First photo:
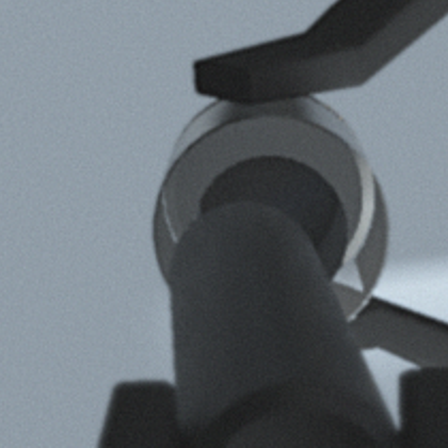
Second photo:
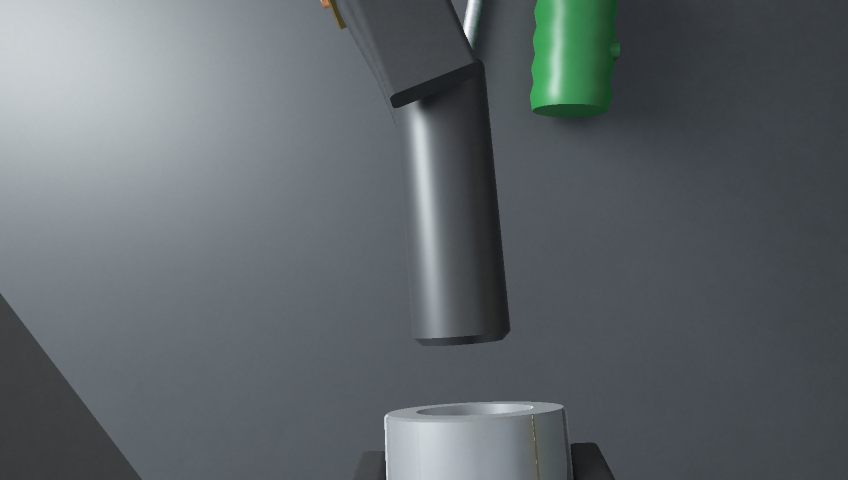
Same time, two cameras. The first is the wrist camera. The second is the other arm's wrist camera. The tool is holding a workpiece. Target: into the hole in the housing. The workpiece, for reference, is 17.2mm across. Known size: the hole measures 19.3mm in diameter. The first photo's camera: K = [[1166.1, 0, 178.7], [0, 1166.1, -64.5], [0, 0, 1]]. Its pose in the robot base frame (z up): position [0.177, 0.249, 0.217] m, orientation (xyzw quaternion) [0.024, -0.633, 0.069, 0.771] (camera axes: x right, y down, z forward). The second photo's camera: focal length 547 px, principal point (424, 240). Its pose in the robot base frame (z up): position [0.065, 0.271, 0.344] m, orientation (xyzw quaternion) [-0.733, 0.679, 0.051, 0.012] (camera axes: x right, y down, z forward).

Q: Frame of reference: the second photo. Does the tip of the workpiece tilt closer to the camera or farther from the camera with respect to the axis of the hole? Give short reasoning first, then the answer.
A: Tip at (462, 342)
30 mm back along its center line: (447, 175)
If it were straight, that would be at (451, 179)
The difference has a component of 4.7 px closer to the camera
At about 1.75 px/mm, that's 4.7 / 1.75 = 2.7 mm
Its rear end leans asin(2.7 / 30) = 5° that way, so its tip points farther from the camera
Answer: farther
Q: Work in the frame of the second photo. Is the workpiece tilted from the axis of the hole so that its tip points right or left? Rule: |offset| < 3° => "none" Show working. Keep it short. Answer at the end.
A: Tip at (462, 342)
30 mm back along its center line: (447, 175)
If it were straight, that would be at (451, 179)
The difference has a component of 3.7 px left
At about 5.41 px/mm, that's 3.7 / 5.41 = 0.7 mm
Its rear end leans asin(0.7 / 30) = 1° that way, so its tip points right
Answer: none
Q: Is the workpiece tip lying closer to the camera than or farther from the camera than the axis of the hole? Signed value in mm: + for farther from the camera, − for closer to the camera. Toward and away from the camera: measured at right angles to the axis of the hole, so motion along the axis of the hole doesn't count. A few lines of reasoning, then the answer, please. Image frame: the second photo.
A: The second photo: tip at (462, 342), hole at (474, 409)
The first photo: tip at (242, 272), hole at (270, 232)
Let g be the gap along the axis, d the offset away from the second photo's camera, and s the offset to the right in the second photo
s ≈ -1.3 mm
In the second photo it looks 11.3 mm out along the axis: 1.0 g + 0.09 d = 11.3
In the first photo it looks -3.4 mm across the axis (right is positive): -1.0 d - 0.02 s = -3.4
Solving: g = 11.0 mm, d = 3.4 mm
Answer: 3.4
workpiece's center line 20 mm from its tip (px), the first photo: (259, 339)
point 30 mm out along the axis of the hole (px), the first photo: (275, 317)
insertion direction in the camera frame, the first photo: [0.06, -0.03, 1.00]
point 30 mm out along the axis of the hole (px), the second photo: (462, 232)
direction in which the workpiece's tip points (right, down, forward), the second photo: [0.08, 0.99, -0.13]
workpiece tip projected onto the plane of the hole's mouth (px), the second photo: (466, 407)
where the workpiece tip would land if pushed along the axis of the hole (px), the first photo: (243, 244)
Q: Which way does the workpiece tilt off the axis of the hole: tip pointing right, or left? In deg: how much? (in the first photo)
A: 5° left
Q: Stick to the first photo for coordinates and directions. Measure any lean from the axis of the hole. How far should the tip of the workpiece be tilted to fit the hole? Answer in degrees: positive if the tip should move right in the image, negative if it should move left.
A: +5°
